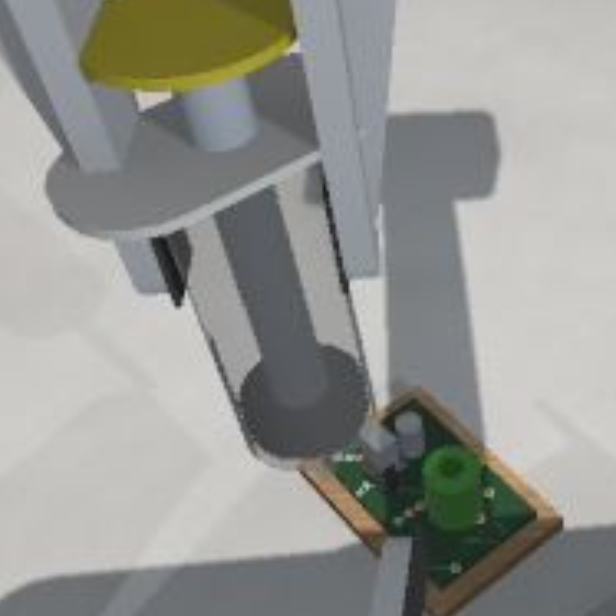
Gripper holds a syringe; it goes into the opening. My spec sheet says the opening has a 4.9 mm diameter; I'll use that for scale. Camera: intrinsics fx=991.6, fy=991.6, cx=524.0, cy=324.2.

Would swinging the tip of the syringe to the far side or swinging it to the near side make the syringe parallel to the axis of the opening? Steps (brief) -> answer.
If it were straight, the syringe would be seen about 37° from end-on
It's seen about 39° from end-on
Its upper end leans 39 - 37 = 2° to the far side, so its tip points to the near side
Answer: Far side

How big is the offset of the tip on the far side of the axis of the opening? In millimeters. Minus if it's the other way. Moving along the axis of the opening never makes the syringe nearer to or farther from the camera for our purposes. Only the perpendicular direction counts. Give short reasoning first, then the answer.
Tip at (327, 473), opening at (451, 467)
Gap along the axis ≈ 11.4 mm
Pushed straight in, it lands at (337, 510)
Its miss has a component of 19.6 px to the near side
Scale that way ≈ 4.49 px/mm
Offset = 19.6 / 4.49 = 4.4 mm
Answer: -4.4

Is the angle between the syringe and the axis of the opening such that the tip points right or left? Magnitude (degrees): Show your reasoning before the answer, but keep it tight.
Tip at (327, 473)
50 mm back along its center line: (259, 252)
If it were straight, that would be at (271, 257)
The difference has a component of 11.3 px left
At about 7.55 px/mm, that's 11.3 / 7.55 = 1.5 mm
Its upper end leans asin(1.5 / 50) = 2° that way, so its tip points right
Answer: 2° right

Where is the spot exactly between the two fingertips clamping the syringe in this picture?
(266, 273)

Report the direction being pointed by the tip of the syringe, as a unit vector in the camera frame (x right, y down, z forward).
[0.05, 0.71, 0.70]

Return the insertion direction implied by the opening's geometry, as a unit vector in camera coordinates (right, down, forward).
[0.01, 0.70, 0.72]

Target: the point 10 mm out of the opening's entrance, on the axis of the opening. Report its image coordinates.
(447, 434)

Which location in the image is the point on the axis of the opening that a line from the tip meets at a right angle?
(447, 429)
